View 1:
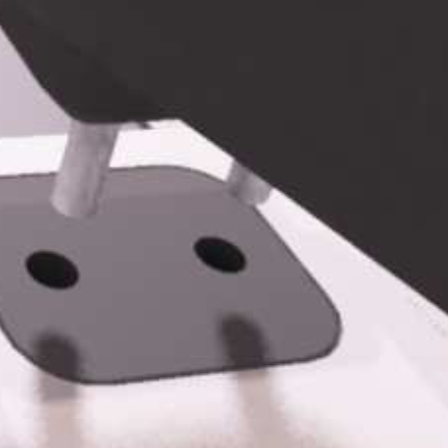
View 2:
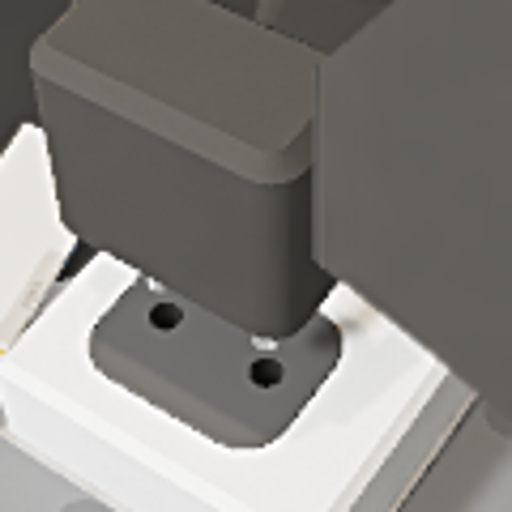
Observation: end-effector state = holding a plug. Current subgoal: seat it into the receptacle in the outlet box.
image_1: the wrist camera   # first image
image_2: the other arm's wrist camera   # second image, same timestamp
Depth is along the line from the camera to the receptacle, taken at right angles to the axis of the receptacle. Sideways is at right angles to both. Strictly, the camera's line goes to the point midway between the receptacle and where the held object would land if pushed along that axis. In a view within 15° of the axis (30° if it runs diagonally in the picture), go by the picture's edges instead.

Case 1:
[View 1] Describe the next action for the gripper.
It's lined up and straight, so push it straight in.
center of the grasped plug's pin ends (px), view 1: (160, 200)
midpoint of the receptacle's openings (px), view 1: (137, 262)
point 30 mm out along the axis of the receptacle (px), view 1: (219, 12)
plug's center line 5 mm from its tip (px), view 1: (173, 160)
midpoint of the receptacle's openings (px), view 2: (215, 343)
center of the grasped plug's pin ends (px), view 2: (213, 311)
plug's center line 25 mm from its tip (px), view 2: (206, 205)
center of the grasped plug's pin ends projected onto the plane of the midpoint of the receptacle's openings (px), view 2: (216, 342)
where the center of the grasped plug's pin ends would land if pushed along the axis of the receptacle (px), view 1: (139, 264)
